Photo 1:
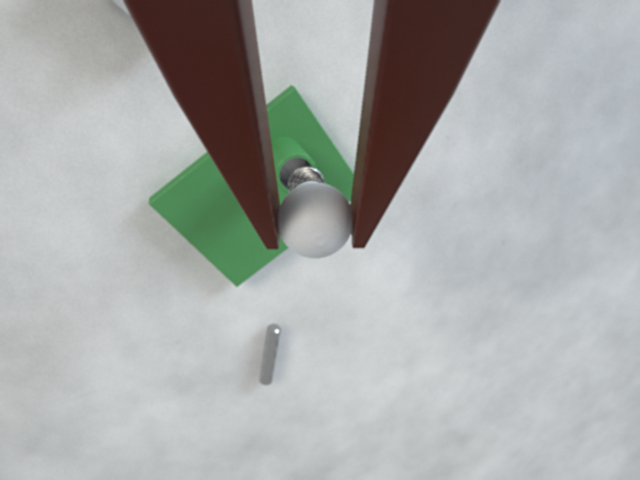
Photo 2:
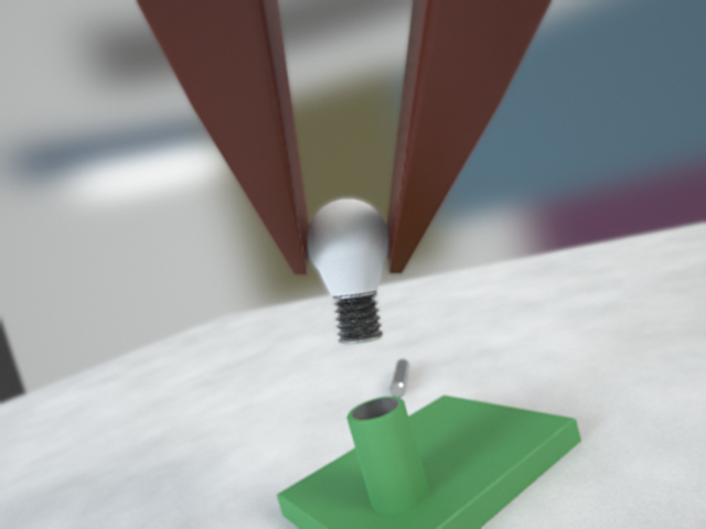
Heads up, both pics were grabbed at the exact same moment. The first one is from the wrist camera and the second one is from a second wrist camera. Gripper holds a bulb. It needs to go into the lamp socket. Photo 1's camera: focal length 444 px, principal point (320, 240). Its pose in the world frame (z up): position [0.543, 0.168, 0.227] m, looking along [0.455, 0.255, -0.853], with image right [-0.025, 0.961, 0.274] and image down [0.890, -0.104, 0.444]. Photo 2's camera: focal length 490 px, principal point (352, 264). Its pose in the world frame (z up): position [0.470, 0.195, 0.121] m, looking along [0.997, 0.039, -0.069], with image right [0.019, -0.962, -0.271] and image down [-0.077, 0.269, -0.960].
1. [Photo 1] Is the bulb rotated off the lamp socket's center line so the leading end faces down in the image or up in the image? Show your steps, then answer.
Leading end at (305, 182)
30 mm back along its center line: (317, 229)
If it were straight, that would be at (333, 220)
The difference has a component of 7.7 px down in the image
At about 3.36 px/mm, that's 7.7 / 3.36 = 2.3 mm
Its tail end leans asin(2.3 / 30) = 4° that way, so its leading end points up in the image
Final answer: Up
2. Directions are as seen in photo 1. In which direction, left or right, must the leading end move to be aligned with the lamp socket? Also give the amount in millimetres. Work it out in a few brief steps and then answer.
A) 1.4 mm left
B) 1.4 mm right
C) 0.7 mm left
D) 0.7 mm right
Leading end at (305, 182), lamp socket at (296, 174)
Gap along the axis ≈ 19.5 mm
Pushed straight in, it lands at (292, 164)
Its miss has a component of 3.8 px left
Scale that way ≈ 2.68 px/mm
Offset = 3.8 / 2.68 = 1.4 mm
Final answer: B
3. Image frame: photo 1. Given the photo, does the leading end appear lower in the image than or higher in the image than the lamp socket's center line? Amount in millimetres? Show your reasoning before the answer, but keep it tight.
Leading end at (305, 182), lamp socket at (296, 174)
Gap along the axis ≈ 19.5 mm
Pushed straight in, it lands at (292, 164)
Its miss has a component of 10.0 px up in the image
Scale that way ≈ 2.63 px/mm
Offset = 10.0 / 2.63 = 3.8 mm
Final answer: 3.8 mm higher
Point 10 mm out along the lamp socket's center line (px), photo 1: (303, 183)
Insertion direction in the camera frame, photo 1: [-0.27, -0.44, 0.85]
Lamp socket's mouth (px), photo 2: (375, 408)
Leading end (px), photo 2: (360, 339)
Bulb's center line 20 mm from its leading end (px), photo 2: (350, 261)
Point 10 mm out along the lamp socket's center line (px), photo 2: (364, 372)
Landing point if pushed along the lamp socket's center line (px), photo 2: (381, 412)
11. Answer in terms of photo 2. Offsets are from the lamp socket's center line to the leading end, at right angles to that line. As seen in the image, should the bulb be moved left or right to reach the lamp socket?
Left
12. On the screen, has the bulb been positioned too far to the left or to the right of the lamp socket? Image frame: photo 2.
It has been positioned too far to the right.
